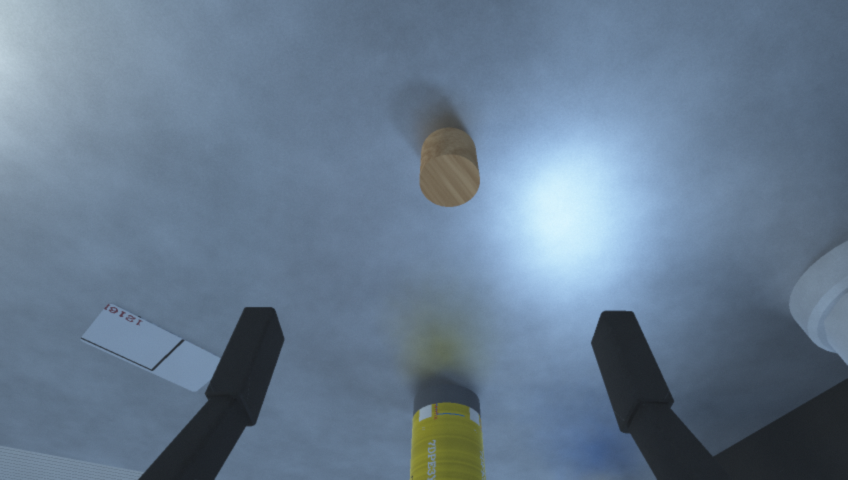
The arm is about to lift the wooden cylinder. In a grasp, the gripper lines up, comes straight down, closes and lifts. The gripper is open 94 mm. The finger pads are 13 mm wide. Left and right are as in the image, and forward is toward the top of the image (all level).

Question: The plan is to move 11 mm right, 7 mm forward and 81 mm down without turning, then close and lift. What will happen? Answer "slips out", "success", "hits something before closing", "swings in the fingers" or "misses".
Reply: success

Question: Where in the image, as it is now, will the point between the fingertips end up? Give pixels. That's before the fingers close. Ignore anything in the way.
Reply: (463, 170)

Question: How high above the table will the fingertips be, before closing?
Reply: 22 mm

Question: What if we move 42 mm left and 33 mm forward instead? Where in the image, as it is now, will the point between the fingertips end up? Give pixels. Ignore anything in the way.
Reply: (274, 235)

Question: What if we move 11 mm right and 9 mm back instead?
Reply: (469, 346)

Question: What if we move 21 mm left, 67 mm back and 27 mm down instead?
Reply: (387, 379)

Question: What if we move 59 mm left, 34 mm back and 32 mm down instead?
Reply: (290, 317)
